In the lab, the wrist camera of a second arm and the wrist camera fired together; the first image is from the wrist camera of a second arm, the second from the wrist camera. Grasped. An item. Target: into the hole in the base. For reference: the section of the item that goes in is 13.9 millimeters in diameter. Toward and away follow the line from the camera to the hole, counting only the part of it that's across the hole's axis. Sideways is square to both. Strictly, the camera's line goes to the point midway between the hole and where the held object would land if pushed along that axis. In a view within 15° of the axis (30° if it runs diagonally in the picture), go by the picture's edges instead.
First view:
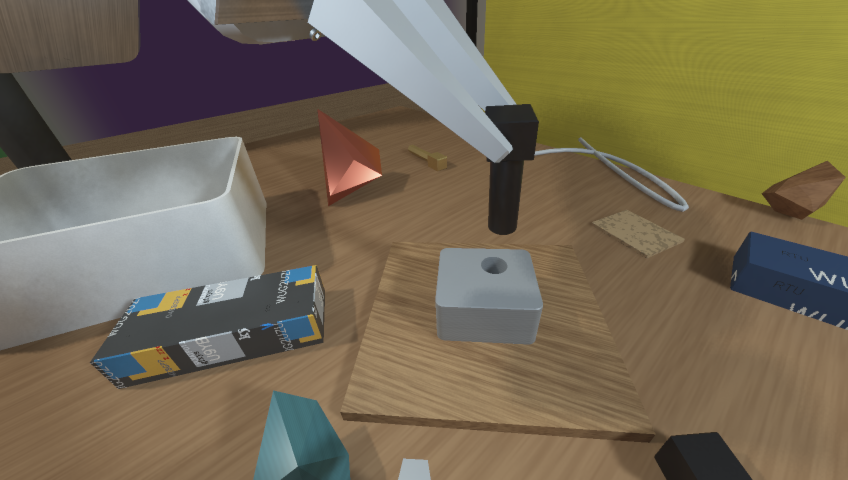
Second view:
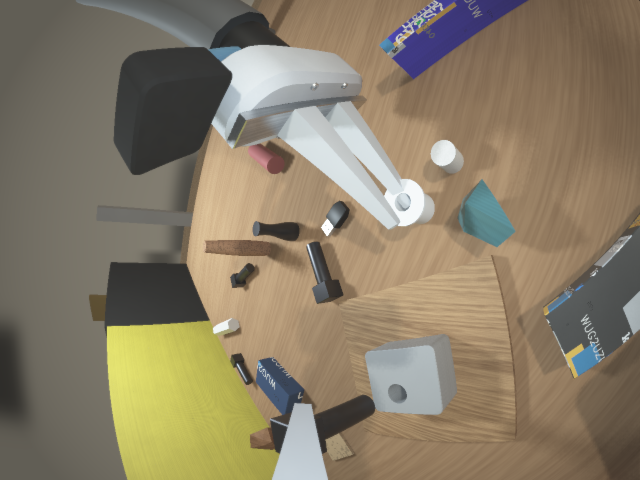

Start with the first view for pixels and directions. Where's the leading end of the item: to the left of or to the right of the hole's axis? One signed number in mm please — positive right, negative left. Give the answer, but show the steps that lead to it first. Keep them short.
Tip at (502, 227), hole at (494, 265)
Gap along the axis ≈ 29.1 mm
Pushed straight in, it lands at (497, 271)
Its miss has a component of 4.2 px right
Scale that way ≈ 1.87 px/mm
Offset = 4.2 / 1.87 = 2.2 mm
=> 2.2

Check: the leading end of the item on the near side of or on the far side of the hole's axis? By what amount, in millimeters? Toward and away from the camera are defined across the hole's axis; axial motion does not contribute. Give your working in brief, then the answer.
The first view: tip at (502, 227), hole at (494, 265)
The second view: tip at (366, 405), hole at (397, 393)
Let g be the gap along the axis, d the offset away from the first view's camera, and s the offset to the right in the first view
s ≈ 2.2 mm
In the first view it looks 18.9 mm out along the axis: 0.76 g + 0.65 d - 0.01 s = 18.9
In the second view it looks -5.3 mm across the axis (down is positive): 0.75 d - 0.66 s = -5.3
Solving: g = 29.3 mm, d = -5.1 mm
=> Near side, 5.1 mm

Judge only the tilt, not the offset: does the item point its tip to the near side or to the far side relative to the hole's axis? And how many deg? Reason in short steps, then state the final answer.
If it were straight, the item would be seen about 56° from end-on
It's seen about 51° from end-on
Its tail end leans 56 - 51 = 5° to the near side, so its tip points to the far side
=> Far side, 5 degrees

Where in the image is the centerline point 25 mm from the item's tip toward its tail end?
(505, 182)

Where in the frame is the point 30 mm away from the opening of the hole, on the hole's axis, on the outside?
(498, 219)

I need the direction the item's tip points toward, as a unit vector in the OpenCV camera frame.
[0.08, 0.77, 0.63]

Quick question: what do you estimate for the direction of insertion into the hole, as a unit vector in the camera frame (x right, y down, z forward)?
[0.04, 0.82, 0.57]

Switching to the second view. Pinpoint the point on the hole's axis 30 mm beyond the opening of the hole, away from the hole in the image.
(368, 414)

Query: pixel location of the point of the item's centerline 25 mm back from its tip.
(335, 420)

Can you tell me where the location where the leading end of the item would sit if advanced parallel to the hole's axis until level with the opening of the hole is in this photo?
(394, 386)

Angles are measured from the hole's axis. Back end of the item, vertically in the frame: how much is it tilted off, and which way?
3°, up

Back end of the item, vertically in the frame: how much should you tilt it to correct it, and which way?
3°, down

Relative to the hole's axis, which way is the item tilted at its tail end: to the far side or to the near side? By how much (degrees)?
Near side, 4 degrees

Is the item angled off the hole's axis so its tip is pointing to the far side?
Yes
